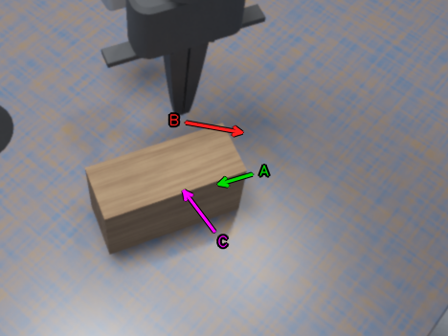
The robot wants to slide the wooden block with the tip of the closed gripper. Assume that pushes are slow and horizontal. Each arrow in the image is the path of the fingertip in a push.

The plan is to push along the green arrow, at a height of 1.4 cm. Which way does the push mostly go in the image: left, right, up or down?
left

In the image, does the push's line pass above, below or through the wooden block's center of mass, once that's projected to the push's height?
Through it

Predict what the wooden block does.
It slides along with almost no turn.
